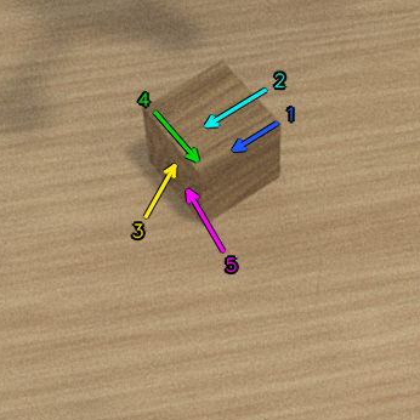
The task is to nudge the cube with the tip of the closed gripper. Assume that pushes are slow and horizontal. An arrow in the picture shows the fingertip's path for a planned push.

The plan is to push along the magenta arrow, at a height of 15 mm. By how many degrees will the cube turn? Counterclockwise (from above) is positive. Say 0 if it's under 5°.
-32
